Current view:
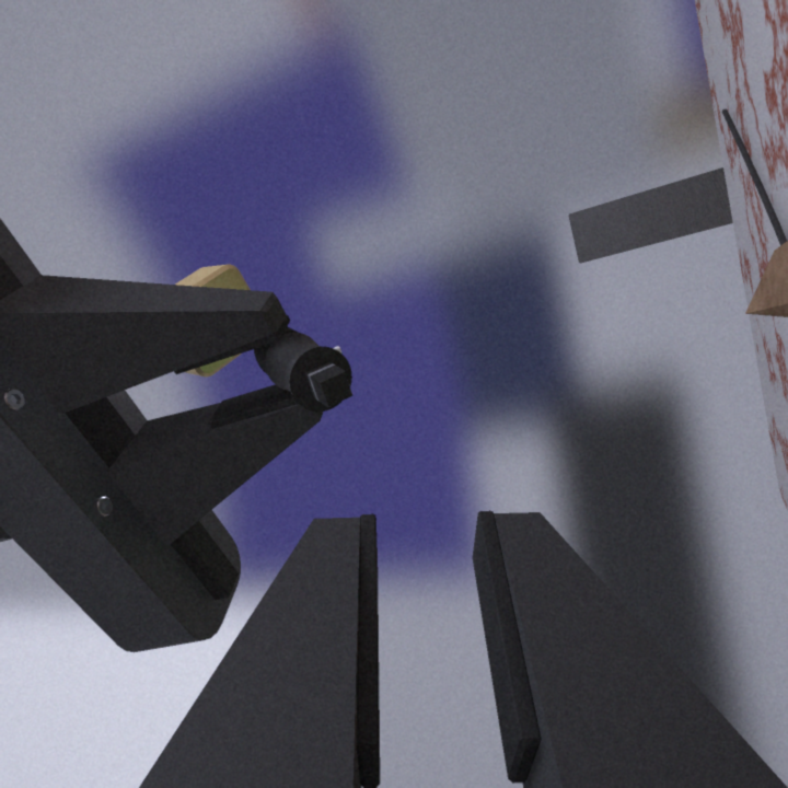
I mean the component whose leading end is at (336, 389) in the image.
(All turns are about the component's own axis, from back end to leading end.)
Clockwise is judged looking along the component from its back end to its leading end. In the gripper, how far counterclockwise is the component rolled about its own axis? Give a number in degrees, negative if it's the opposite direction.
8.4
